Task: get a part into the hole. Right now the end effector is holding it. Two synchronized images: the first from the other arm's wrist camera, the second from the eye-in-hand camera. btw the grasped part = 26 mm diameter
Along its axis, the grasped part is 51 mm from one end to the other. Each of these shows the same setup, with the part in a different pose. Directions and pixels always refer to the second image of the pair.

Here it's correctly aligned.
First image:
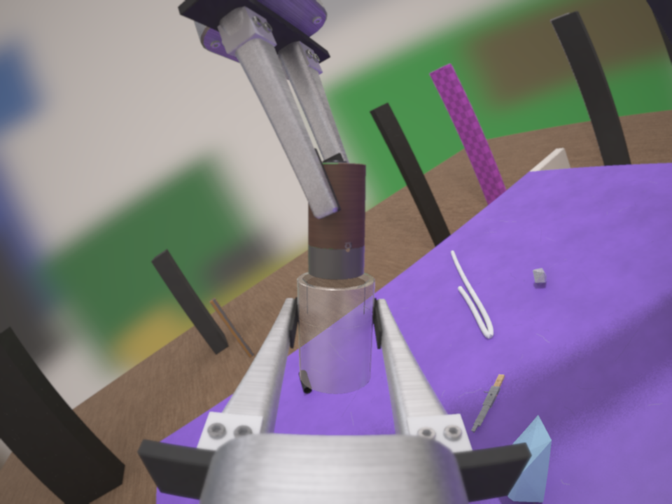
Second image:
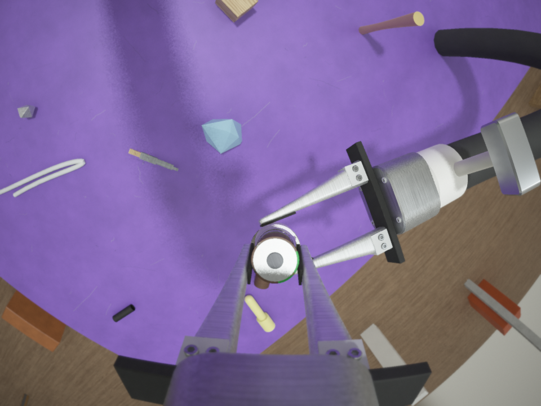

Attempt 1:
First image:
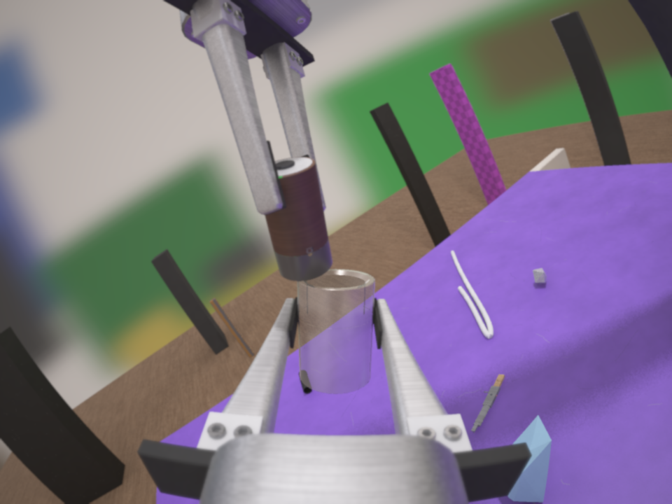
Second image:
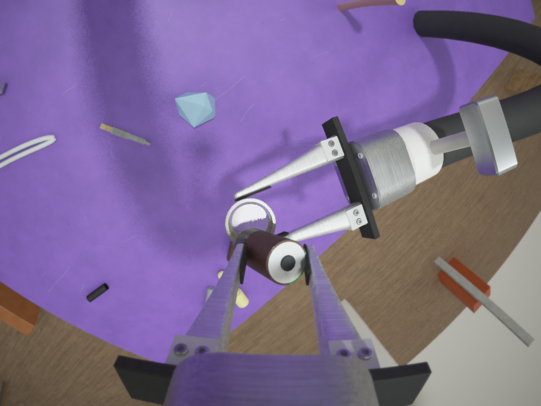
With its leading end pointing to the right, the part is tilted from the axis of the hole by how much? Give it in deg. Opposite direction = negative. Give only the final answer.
-21.9
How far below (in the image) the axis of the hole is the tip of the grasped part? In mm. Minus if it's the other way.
15
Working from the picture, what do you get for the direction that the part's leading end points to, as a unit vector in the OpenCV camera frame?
[-0.45, -0.05, 0.89]

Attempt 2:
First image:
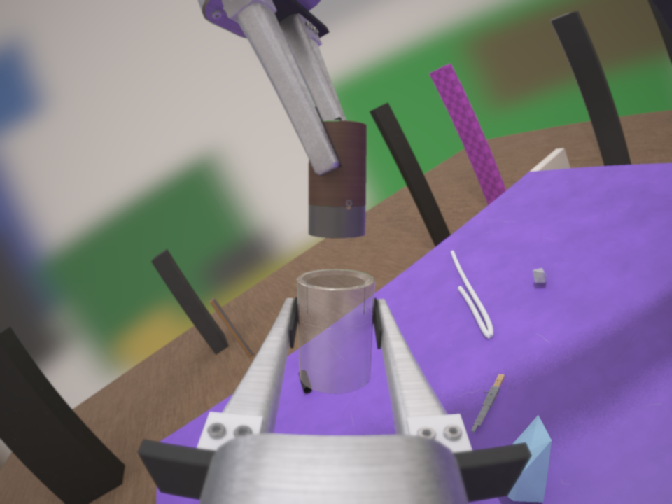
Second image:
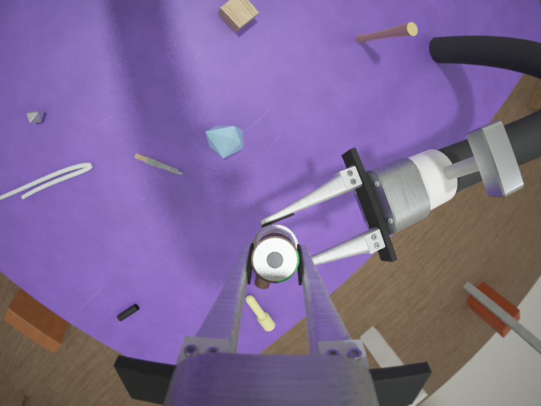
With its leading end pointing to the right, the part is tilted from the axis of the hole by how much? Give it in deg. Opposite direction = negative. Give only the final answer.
0.1
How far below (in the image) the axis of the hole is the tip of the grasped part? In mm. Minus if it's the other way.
0
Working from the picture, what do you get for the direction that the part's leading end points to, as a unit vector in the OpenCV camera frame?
[0.02, 0.05, 1.00]

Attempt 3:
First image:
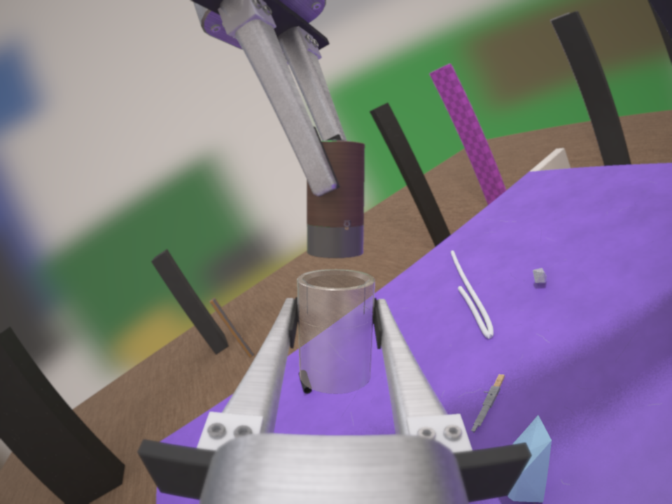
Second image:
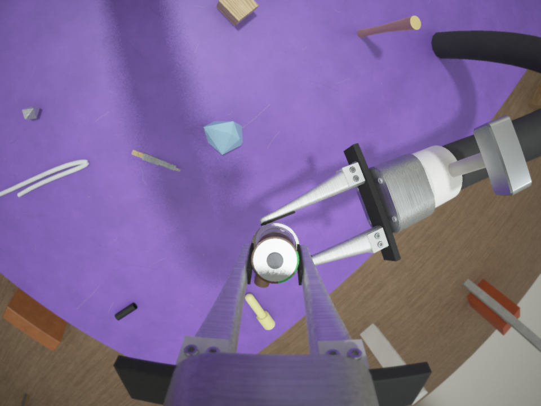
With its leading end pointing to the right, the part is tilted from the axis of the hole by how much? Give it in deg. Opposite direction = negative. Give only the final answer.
0.0
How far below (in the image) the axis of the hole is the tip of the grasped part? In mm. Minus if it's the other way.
1
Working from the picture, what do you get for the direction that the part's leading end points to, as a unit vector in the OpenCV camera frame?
[0.02, 0.04, 1.00]

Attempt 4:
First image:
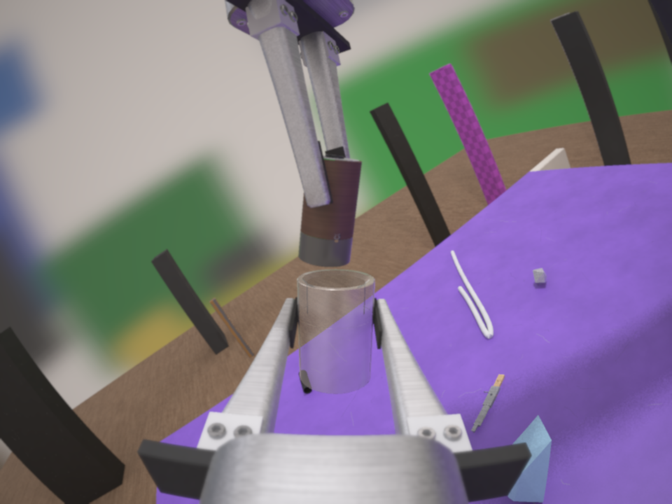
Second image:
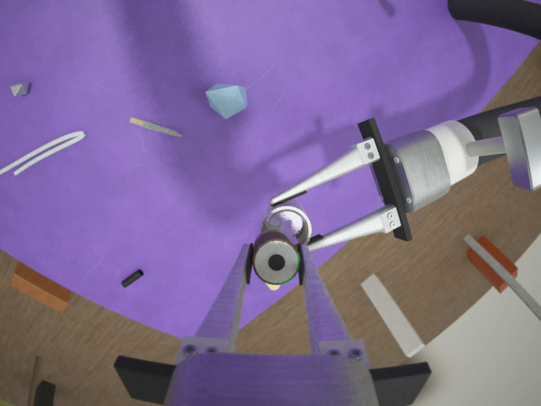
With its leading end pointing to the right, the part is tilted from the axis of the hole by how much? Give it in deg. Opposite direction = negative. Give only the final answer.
-3.9
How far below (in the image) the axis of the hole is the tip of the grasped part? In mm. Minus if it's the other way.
11
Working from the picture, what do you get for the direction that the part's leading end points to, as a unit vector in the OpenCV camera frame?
[-0.05, -0.01, 1.00]
